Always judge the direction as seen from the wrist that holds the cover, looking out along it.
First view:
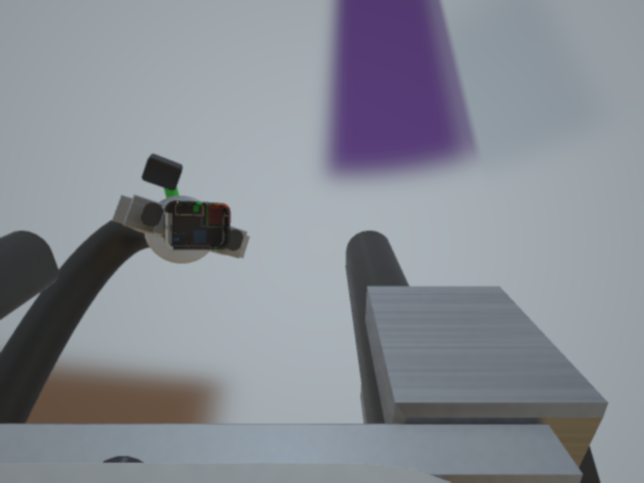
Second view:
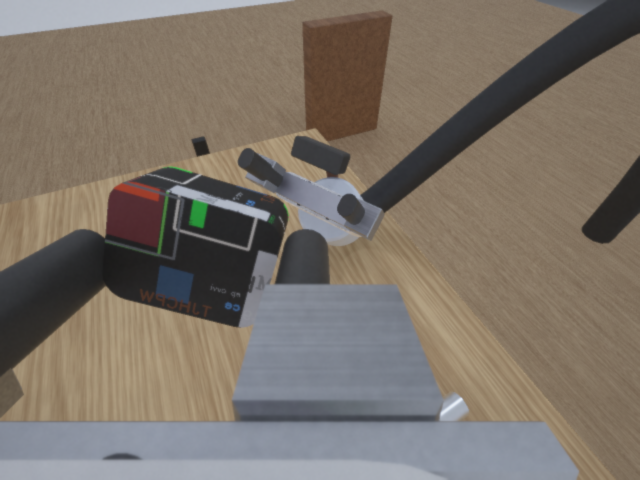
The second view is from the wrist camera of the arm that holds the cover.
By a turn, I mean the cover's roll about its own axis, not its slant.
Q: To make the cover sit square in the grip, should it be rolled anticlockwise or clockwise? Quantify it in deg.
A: anticlockwise, 17°
